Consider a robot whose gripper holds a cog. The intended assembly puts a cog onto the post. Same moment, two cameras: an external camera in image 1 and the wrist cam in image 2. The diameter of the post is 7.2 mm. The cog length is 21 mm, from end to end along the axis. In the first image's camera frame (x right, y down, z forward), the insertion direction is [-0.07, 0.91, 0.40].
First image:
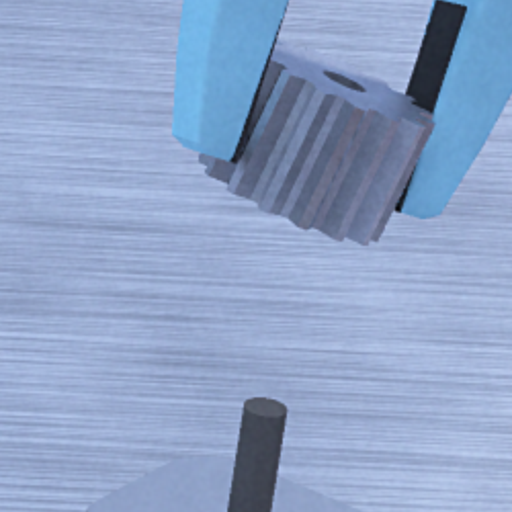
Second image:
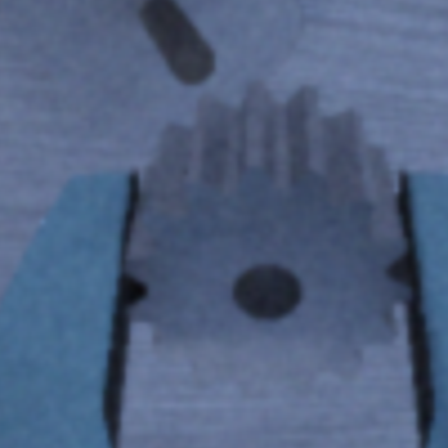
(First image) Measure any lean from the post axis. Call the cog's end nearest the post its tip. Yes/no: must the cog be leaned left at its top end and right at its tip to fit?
yes
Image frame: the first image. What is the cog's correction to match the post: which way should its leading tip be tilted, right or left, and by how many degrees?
Right, 16.1 degrees
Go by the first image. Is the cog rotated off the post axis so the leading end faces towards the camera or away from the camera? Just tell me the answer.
Towards
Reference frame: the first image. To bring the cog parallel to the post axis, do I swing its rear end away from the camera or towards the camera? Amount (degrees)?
Towards, 8.7 degrees
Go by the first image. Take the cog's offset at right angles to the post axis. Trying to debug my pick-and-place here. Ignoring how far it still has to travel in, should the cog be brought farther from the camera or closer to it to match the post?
Closer
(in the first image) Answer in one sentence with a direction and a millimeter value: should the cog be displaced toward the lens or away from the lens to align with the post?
It should be displaced 2.7 mm toward the lens.
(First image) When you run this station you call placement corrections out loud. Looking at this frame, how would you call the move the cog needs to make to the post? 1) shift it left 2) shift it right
2
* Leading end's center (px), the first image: [288, 198]
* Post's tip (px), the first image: [265, 407]
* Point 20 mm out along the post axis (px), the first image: [283, 296]
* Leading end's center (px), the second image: [267, 194]
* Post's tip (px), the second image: [193, 63]
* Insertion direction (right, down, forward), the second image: [-0.31, -0.50, 0.80]
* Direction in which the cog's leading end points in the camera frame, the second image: [0.00, -0.53, 0.85]
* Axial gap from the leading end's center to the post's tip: 36.0 mm
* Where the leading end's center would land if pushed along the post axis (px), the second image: [194, 82]
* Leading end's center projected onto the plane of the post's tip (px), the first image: [257, 398]
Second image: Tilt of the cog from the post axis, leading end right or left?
Right
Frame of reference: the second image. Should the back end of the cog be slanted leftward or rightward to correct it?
It should be slanted rightward.
